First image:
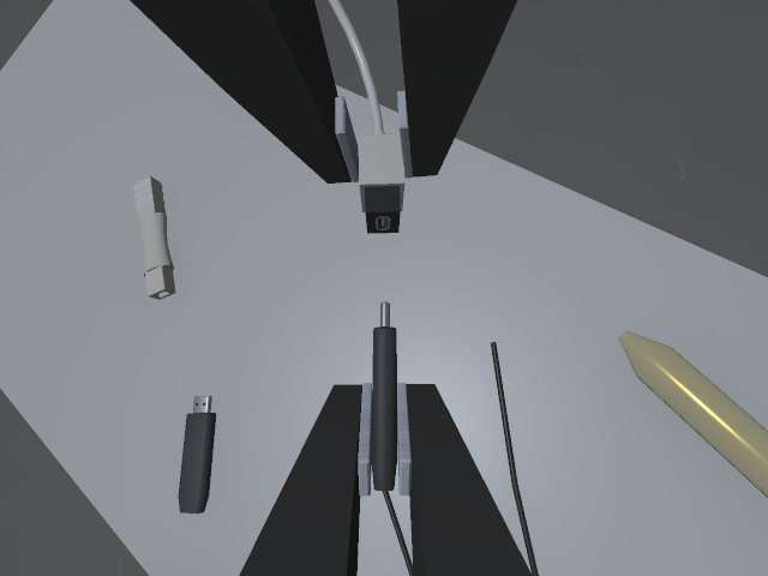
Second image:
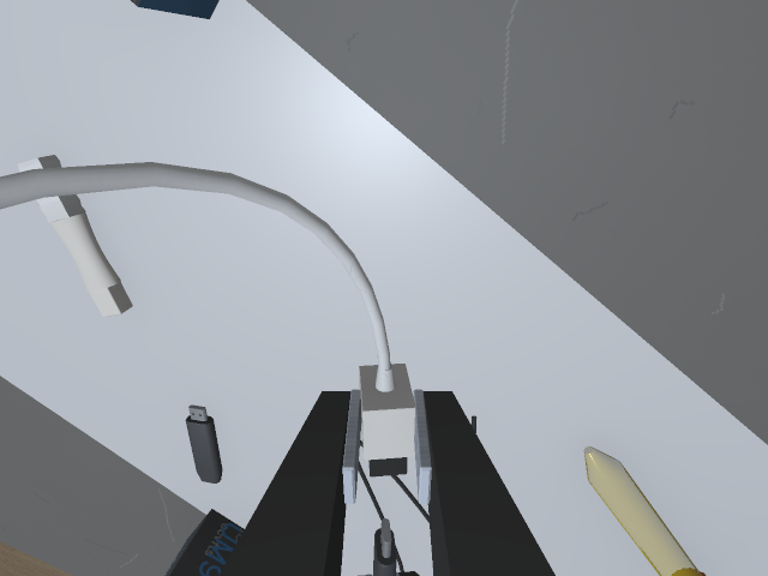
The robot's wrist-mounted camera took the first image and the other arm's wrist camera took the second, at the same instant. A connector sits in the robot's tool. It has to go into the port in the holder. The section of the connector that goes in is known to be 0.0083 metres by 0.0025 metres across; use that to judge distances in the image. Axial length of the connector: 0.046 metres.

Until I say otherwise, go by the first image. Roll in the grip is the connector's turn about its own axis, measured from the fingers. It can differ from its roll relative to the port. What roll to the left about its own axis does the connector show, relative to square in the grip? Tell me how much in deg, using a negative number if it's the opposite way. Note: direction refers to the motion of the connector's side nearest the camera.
0

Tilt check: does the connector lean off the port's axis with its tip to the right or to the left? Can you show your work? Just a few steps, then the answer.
Tip at x=385, y=305
30 mm back along its center line: x=384, y=420
If it were straight, that would be at x=389, y=420
The difference has a component of 4.7 px to the left
At about 3.93 px/mm, that's 4.7 / 3.93 = 1.2 mm
Its back end leans asin(1.2 / 30) = 2° that way, so its tip points to the right
So: Right

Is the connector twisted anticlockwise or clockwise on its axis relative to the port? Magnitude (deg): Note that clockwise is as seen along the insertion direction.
0 degrees

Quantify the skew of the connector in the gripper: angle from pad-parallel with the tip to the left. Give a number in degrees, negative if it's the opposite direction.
-1

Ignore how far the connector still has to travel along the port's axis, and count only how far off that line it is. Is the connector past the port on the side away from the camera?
No

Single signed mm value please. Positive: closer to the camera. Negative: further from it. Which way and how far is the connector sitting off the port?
4.3

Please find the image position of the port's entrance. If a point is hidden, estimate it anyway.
x=383, y=223

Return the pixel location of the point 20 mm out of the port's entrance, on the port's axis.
x=385, y=288

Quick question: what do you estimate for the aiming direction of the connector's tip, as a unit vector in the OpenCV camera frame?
[0.00, -0.96, 0.27]

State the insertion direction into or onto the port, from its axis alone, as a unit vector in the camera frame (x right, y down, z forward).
[-0.03, -0.96, 0.27]

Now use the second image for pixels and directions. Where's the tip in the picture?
x=386, y=530

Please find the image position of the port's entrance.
x=385, y=454

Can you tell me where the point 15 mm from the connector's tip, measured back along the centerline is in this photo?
x=384, y=562

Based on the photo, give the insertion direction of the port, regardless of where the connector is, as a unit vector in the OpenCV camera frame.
[0.00, -0.90, -0.44]

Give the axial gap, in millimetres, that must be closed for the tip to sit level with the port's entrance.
26.0 mm

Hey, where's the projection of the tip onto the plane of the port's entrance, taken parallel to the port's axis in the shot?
x=386, y=466

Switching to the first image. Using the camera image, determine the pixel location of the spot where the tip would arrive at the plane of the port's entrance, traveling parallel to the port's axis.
x=382, y=217
